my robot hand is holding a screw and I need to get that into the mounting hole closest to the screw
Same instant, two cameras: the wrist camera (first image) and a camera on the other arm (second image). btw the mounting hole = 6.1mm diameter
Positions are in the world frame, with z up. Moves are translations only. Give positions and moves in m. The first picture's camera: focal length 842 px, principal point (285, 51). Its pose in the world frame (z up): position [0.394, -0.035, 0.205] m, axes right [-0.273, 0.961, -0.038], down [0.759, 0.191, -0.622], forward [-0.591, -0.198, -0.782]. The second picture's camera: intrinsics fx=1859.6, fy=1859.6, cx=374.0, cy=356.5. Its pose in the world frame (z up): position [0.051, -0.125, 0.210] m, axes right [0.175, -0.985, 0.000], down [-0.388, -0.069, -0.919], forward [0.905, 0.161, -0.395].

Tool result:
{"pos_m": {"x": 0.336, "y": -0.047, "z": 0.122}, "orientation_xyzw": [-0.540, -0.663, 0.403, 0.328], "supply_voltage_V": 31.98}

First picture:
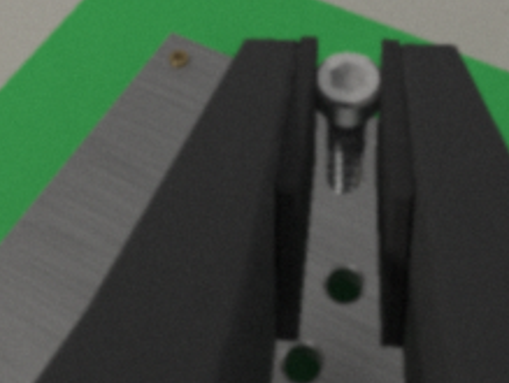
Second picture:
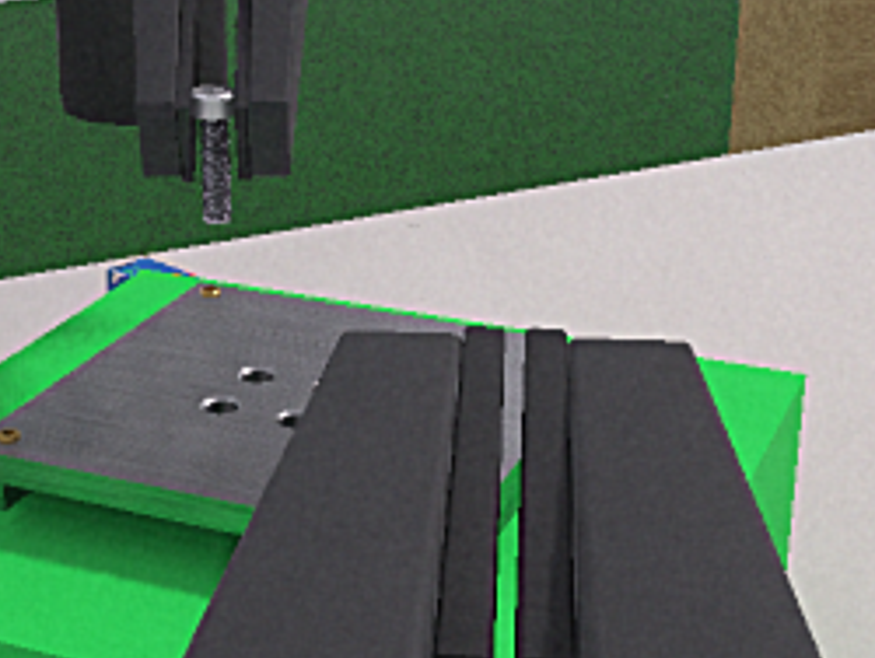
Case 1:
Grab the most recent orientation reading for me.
[-0.540, -0.663, 0.403, 0.328]

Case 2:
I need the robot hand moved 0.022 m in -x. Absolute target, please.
{"x": 0.314, "y": -0.047, "z": 0.122}
